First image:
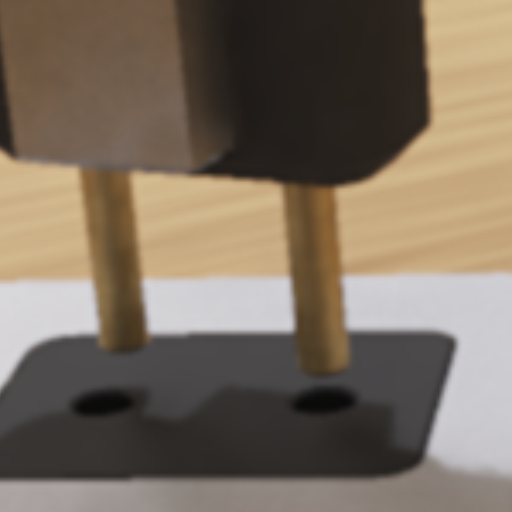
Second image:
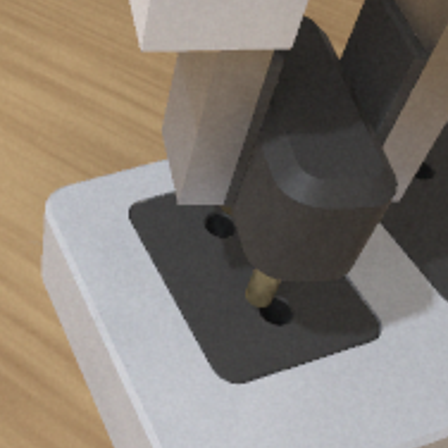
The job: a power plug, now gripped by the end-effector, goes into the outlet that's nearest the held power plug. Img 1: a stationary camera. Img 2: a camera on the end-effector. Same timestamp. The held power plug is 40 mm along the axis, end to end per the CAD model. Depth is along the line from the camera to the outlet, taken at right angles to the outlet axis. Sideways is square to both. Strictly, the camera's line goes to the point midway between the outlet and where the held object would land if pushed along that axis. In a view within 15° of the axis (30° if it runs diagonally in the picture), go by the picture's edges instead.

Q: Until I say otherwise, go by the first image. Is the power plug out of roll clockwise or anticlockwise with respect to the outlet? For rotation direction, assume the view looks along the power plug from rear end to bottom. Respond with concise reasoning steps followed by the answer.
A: Across its bottom, its midline runs from (104, 343) to (346, 371)
Matched to the outlet, that would run from (89, 359) to (358, 355)
So it's rolled about 17° clockwise
Answer: Clockwise
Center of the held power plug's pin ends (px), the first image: (222, 357)
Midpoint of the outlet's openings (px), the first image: (212, 400)
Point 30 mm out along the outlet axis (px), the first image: (176, 56)
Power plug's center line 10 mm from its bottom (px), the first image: (211, 245)
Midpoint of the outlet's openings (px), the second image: (246, 265)
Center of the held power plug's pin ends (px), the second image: (244, 250)
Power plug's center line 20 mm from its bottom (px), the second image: (272, 178)
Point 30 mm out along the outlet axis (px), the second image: (291, 156)
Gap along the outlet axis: 3.6 mm
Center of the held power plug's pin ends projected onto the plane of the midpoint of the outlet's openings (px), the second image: (239, 261)
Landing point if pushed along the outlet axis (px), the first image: (226, 396)
